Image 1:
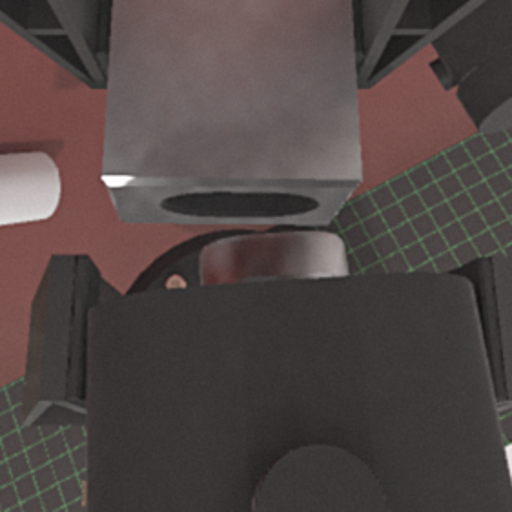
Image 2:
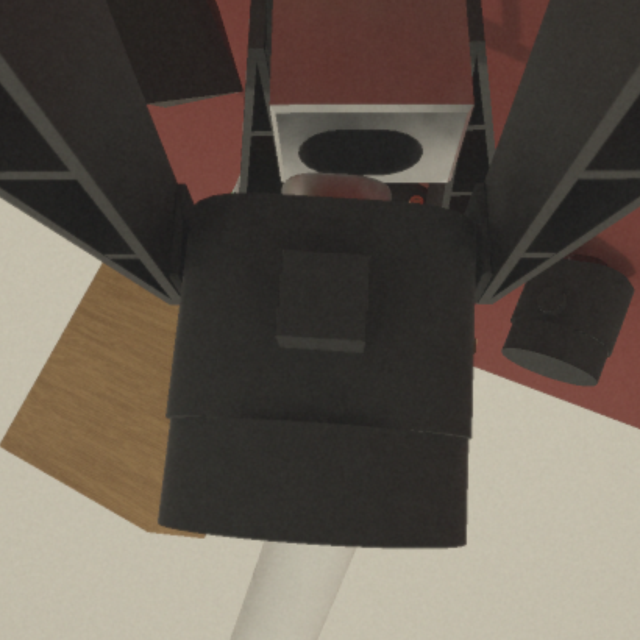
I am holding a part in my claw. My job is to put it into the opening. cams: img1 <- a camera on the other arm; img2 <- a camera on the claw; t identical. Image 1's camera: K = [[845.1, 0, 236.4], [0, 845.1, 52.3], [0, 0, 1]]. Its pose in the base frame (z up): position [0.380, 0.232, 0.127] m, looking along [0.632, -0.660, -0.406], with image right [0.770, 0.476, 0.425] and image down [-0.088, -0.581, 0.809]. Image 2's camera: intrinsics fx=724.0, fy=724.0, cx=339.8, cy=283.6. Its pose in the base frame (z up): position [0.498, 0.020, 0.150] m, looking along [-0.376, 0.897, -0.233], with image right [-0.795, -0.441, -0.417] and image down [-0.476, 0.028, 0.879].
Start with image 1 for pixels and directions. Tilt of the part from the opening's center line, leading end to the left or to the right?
Left
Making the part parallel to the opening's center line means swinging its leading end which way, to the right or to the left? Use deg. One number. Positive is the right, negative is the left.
4
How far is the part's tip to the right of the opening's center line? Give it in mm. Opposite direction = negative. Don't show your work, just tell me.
4
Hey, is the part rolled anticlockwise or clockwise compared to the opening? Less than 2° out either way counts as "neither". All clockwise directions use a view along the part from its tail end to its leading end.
neither
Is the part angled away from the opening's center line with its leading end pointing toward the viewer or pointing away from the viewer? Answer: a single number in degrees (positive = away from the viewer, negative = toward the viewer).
5
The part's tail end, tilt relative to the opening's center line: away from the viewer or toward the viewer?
Toward
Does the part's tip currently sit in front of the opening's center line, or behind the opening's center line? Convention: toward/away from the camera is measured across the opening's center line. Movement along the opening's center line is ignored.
In front
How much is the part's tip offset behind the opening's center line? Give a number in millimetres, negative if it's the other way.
-2
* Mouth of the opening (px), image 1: (239, 205)
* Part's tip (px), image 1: (271, 246)
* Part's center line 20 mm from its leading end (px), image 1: (286, 399)
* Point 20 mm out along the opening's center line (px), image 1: (240, 351)
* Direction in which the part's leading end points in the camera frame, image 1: [-0.08, -0.88, 0.47]
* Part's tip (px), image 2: (337, 188)
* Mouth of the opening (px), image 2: (360, 153)
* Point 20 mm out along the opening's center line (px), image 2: (362, 253)
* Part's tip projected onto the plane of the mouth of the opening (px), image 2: (337, 158)
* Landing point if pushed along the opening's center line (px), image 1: (270, 203)
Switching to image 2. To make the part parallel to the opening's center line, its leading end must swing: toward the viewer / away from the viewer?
Away
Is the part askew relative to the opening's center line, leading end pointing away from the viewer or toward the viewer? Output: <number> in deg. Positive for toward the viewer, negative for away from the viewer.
5
